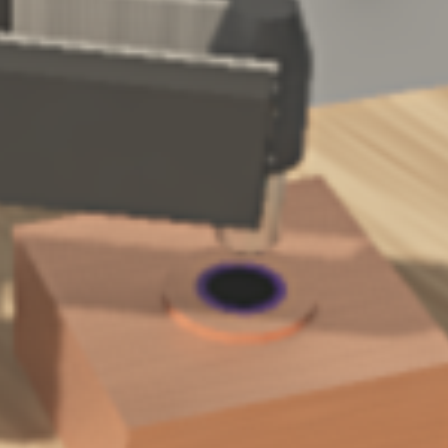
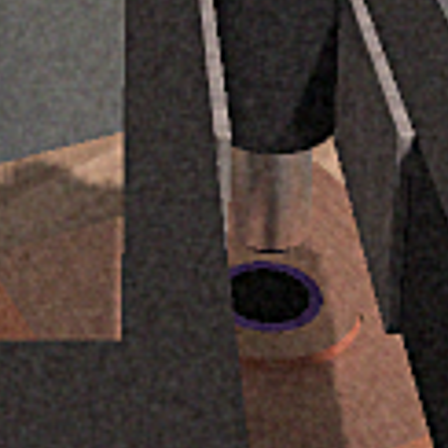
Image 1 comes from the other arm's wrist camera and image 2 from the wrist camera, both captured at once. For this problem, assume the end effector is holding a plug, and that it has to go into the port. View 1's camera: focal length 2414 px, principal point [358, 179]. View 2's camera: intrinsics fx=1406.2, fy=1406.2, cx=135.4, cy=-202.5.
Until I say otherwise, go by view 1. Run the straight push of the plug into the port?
Yes. It's lined up and straight, so guide it straight in.
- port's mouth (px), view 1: [241, 287]
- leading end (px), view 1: [245, 242]
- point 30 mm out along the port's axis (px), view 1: [254, 91]
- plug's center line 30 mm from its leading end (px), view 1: [261, 38]
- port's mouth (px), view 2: [266, 295]
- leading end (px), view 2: [269, 236]
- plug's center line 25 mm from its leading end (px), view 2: [272, 25]
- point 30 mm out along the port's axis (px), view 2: [276, 47]
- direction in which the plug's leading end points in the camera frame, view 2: [0.01, 0.96, 0.29]
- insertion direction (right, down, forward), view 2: [-0.01, 0.96, 0.29]
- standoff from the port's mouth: 7.3 mm
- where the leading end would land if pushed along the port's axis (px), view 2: [266, 294]
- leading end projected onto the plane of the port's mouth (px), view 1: [242, 288]
